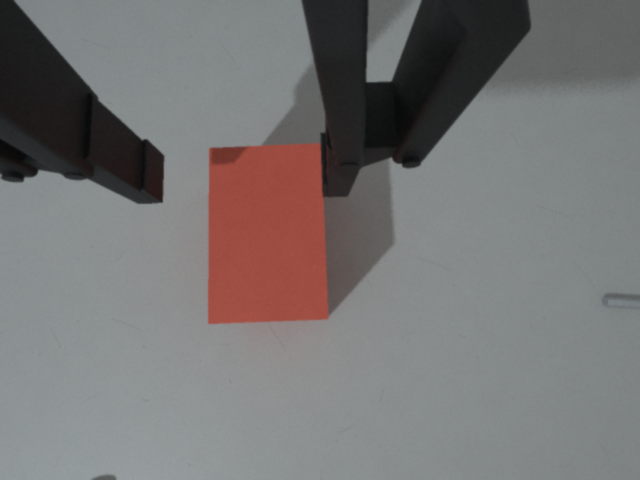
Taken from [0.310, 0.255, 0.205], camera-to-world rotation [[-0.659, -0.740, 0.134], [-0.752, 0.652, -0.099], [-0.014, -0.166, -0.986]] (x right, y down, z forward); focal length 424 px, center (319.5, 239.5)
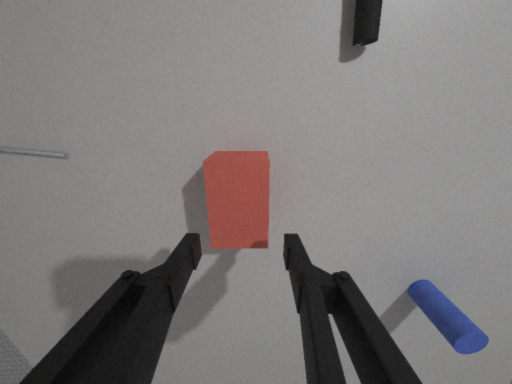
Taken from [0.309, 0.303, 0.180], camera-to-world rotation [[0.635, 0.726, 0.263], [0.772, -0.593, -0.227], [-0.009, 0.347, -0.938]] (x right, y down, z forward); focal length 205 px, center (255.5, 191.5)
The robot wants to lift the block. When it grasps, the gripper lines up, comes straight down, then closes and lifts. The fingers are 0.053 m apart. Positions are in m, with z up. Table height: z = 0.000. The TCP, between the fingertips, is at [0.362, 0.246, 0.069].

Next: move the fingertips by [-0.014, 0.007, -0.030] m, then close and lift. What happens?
It's held firmly, and lifts cleanly.

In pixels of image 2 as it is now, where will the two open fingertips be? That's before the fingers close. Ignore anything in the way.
[204, 203] and [274, 203]

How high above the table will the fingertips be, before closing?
0.038 m

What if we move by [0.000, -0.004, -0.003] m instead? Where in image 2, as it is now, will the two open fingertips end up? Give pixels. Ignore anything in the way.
[197, 244] and [278, 245]

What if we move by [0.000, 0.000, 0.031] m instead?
[184, 281] and [291, 282]

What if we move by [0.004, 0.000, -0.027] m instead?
[213, 227] and [282, 227]

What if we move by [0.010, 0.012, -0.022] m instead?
[230, 227] and [301, 227]
